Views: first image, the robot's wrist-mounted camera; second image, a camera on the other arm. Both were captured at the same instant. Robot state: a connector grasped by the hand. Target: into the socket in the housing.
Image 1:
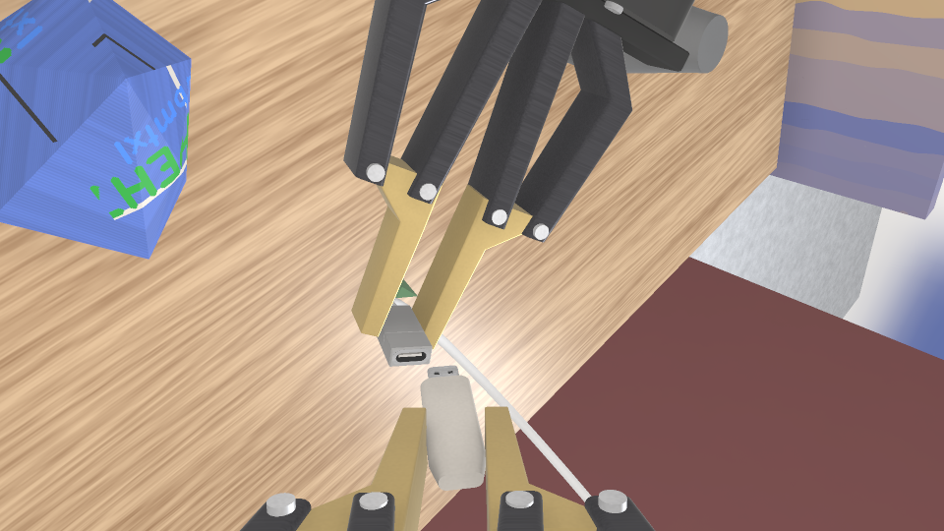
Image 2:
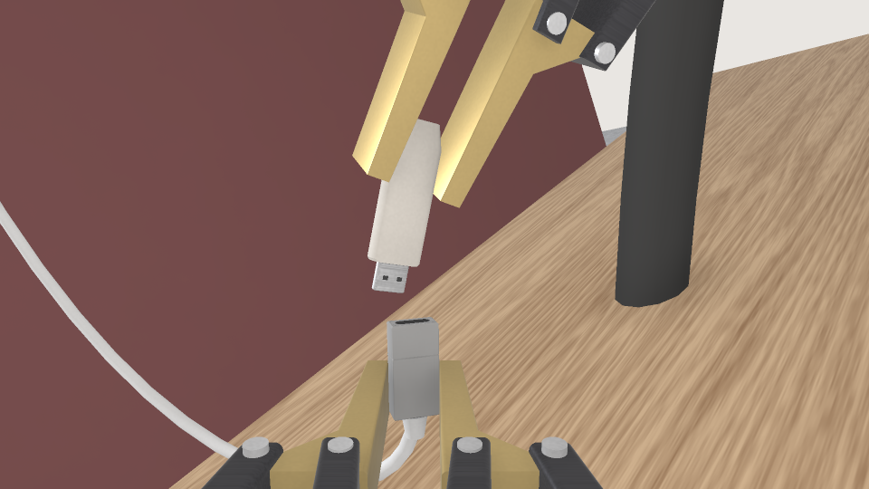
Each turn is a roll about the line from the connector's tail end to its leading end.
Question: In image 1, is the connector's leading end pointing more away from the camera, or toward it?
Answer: Away
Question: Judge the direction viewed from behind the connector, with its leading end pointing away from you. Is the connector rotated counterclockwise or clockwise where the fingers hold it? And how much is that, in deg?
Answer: 0°
